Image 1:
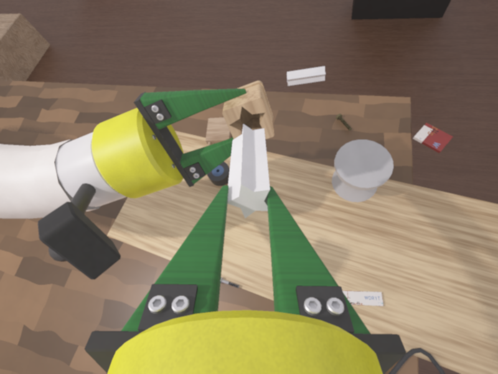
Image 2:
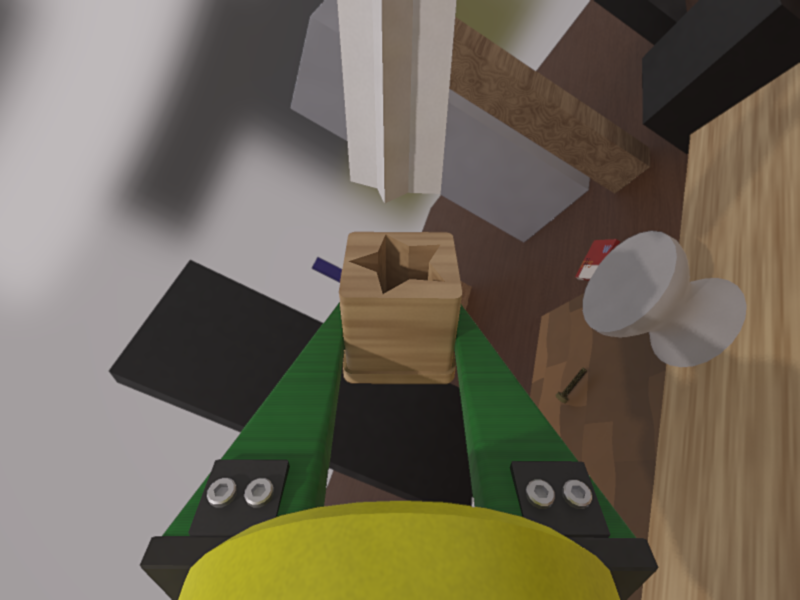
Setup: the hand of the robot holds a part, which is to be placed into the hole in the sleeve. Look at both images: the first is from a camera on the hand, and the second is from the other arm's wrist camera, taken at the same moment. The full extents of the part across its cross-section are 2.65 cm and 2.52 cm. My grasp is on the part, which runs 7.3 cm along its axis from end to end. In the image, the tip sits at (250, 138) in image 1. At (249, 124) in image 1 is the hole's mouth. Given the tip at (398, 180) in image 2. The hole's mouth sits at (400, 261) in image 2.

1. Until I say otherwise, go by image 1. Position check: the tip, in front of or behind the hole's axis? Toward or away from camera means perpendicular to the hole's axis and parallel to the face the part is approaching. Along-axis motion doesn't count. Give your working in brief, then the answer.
Image 1: tip at (250, 138), hole at (249, 124)
Image 2: tip at (398, 180), hole at (400, 261)
Let g be the gap along the axis, d the offset away from image 1's camera, and s the offset to the right in image 1
s ≈ 1.1 mm
In image 1 it looks 11.1 mm out along the axis: 0.43 g + 0.9 d = 11.1
In image 2 it looks 23.5 mm out along the axis: 0.8 g - 0.2 d + 0.56 s = 23.5
Solving: g = 28.3 mm, d = -1.2 mm
Answer: In front
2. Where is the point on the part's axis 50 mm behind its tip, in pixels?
(250, 177)
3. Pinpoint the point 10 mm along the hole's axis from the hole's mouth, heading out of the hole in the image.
(249, 129)
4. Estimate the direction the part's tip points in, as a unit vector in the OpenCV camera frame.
[0.00, -0.63, 0.78]
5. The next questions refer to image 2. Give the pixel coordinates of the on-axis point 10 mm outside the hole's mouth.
(400, 236)
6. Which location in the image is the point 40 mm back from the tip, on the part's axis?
(400, 16)
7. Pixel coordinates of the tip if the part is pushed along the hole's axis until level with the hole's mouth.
(398, 259)
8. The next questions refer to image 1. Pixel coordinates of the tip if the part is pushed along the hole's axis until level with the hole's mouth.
(250, 123)
